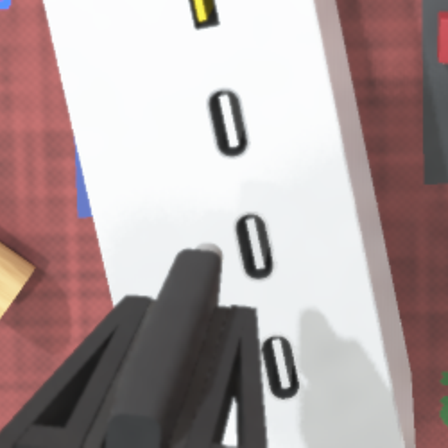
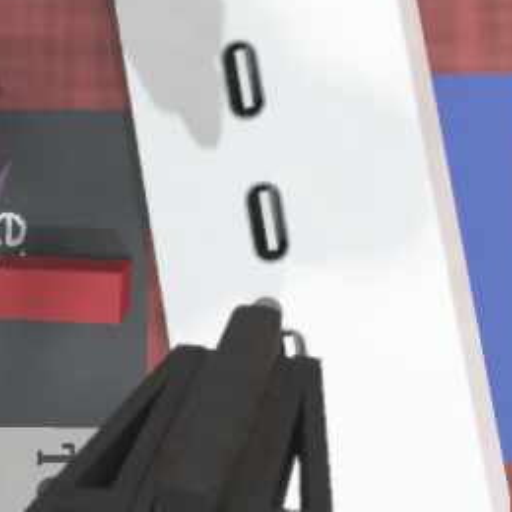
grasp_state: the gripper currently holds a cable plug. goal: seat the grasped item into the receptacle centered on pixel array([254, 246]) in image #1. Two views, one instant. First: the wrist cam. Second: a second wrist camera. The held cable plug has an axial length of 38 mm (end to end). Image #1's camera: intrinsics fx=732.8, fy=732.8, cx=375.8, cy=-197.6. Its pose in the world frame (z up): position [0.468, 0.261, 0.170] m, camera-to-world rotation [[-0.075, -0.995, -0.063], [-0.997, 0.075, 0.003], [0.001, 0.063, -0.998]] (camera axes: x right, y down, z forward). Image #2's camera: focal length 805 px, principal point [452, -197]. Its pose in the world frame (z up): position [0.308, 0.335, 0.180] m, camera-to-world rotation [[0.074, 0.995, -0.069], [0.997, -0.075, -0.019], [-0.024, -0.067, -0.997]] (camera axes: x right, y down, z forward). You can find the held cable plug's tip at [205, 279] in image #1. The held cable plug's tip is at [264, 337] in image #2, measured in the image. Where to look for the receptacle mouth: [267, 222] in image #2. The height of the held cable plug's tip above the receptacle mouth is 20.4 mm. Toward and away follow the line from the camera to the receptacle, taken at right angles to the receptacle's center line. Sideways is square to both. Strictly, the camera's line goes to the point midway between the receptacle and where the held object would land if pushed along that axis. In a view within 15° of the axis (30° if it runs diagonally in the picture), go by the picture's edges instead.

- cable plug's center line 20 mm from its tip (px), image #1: [172, 368]
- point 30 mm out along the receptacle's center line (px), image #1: [223, 371]
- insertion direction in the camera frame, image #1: [0.00, -0.06, 1.00]
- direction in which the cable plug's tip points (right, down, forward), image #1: [0.01, 0.00, 1.00]
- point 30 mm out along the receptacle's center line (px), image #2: [214, 315]
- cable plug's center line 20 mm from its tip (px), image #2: [227, 437]
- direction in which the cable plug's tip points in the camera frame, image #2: [0.01, 0.00, 1.00]
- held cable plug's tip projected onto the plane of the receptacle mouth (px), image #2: [293, 270]
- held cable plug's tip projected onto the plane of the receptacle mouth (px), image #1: [229, 206]
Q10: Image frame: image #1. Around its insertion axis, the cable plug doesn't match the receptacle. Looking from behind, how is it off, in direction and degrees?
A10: Clockwise by 16°
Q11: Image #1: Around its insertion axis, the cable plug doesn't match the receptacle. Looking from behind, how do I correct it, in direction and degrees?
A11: Counter-clockwise by 16°
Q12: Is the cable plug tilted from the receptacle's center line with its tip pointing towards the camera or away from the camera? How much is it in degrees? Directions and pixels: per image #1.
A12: 3 degrees away
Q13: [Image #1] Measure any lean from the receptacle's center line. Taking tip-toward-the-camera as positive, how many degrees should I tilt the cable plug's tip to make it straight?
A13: 3 degrees
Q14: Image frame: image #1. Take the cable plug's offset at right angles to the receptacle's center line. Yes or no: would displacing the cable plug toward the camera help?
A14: No
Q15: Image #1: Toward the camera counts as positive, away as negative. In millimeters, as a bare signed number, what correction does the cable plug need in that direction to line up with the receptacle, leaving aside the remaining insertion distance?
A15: -7
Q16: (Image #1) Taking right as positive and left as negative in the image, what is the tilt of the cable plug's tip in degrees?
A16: 2°
